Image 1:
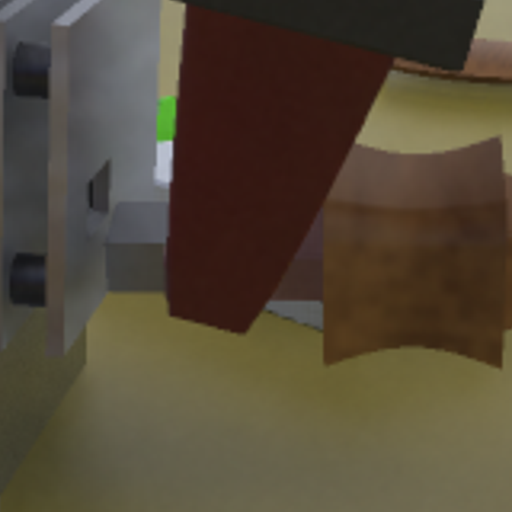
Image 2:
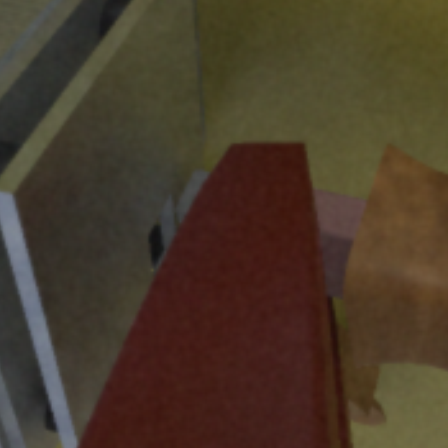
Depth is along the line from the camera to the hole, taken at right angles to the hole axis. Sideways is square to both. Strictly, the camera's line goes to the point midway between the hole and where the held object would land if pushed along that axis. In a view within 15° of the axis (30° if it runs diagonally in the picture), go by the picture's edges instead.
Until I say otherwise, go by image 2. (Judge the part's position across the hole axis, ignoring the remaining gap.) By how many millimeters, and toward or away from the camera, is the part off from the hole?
2.6 mm away from the camera.

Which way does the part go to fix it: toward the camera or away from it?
Toward the camera, 2.6 mm.

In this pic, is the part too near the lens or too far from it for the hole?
Too far

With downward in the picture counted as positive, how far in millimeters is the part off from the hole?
-3.9 mm

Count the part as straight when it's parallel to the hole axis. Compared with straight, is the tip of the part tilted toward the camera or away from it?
The tip is tilted 5° away from the camera.

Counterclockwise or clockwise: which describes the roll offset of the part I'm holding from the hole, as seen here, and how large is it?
Counterclockwise, 9°.

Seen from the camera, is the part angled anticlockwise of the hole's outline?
Yes

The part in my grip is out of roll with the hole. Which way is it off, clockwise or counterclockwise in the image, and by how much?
Counterclockwise, by 9°.
